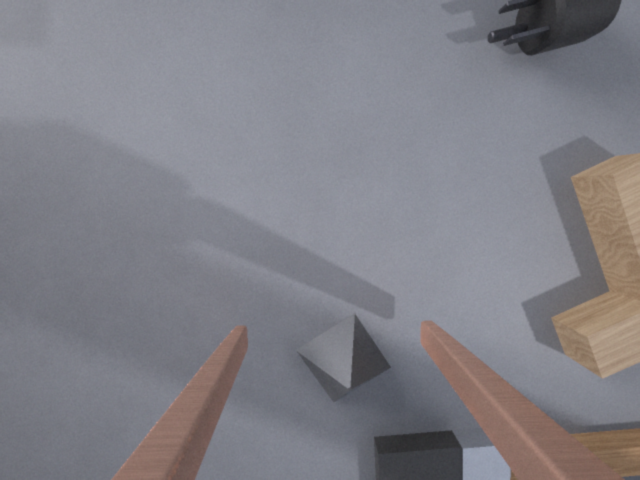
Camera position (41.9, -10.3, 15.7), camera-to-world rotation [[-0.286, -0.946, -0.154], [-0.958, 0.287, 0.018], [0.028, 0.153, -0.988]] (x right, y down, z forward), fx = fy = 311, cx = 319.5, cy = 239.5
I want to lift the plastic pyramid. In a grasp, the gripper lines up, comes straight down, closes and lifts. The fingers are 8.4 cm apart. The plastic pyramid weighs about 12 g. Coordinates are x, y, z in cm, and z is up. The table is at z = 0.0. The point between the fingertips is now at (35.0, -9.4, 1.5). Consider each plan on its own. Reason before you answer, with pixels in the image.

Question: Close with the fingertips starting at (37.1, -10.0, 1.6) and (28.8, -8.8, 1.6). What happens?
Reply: Open fingertips: (335, 292) and (357, 448)
Their height above the table: 1.6 cm
Way in: clear.
The fingers overlap it by 1.0 cm from their tips.
They meet a corner or a slope.
That's too steep for friction to hold.
Answer: It slips out of the fingers as they lift.

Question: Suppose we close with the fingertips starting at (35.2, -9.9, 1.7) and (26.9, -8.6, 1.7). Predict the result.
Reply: Open fingertips: (343, 329) and (363, 479)
Their height above the table: 1.7 cm
Way in: clear.
The fingers overlap it by 0.9 cm from their tips.
They meet a corner or a slope.
That's too steep for friction to hold.
Answer: It slips out of the fingers as they lift.

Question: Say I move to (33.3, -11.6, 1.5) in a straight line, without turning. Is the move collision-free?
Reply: Path of the gripper's tip: (334, 334) to (387, 353)
Height above the table: 1.5 cm to 1.5 cm
Nothing is in the way.
Answer: Yes
